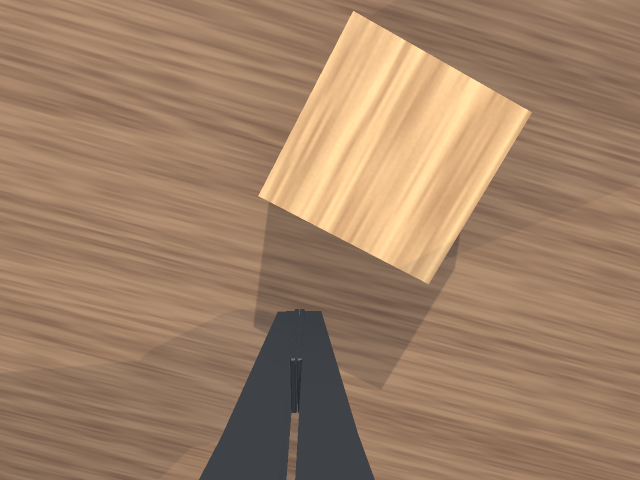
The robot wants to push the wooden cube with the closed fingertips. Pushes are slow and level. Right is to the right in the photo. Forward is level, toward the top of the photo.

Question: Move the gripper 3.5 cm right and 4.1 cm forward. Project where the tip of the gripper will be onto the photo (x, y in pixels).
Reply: [440, 175]

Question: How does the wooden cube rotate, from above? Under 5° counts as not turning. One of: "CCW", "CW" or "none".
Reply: CCW

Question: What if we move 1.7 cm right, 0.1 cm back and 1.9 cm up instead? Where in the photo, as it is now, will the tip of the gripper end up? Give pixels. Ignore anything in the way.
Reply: [370, 369]

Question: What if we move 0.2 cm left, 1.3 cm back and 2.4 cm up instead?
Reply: [287, 425]
